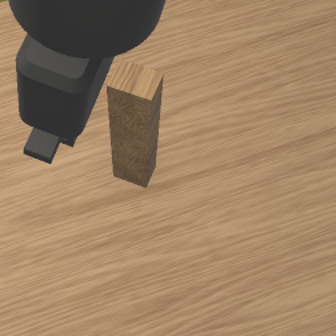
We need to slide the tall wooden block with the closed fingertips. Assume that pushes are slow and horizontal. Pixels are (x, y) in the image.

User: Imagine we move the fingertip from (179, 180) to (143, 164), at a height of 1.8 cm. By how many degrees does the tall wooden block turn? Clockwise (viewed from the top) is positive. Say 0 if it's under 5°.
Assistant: 0
